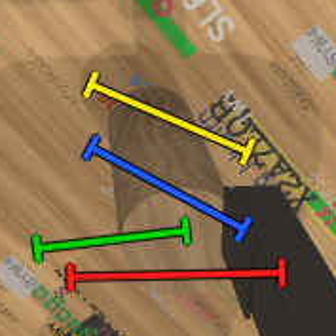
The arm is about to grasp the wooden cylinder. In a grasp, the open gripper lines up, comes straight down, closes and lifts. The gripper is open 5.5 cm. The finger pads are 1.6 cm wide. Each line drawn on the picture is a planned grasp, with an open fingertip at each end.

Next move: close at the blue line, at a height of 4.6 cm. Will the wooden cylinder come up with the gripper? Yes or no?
Yes
